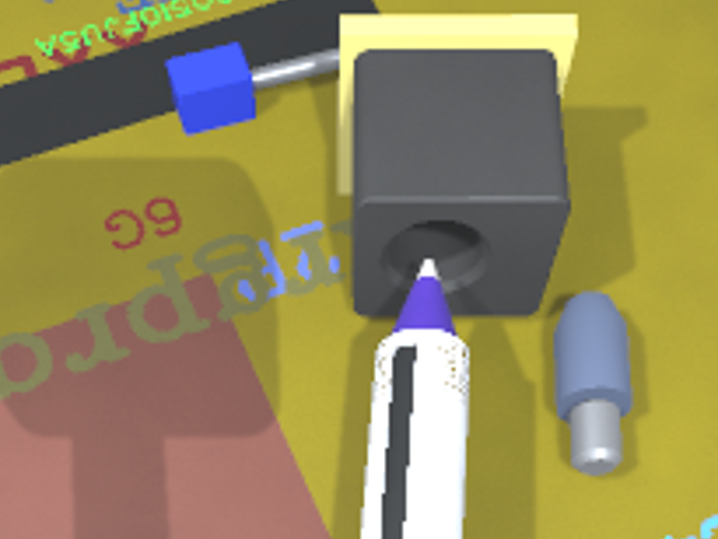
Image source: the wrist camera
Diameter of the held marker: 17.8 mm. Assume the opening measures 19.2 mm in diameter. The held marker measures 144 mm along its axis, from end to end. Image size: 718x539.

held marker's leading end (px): [428, 262]
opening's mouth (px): [435, 259]
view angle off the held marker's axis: 49 degrees
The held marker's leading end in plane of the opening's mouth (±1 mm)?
no
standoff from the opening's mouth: 4.1 mm
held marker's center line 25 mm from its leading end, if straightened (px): [433, 371]
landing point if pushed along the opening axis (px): [428, 245]
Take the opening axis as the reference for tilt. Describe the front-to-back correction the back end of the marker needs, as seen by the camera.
Leaning away from the camera
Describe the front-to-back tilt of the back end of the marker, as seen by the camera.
Leaning toward the camera
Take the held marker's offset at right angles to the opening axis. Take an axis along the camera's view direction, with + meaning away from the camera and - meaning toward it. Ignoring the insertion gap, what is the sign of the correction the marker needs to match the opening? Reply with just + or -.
+
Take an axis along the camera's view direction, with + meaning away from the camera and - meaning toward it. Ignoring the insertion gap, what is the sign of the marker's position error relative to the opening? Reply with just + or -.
-
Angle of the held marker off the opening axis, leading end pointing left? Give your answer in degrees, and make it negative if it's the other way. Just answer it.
-5
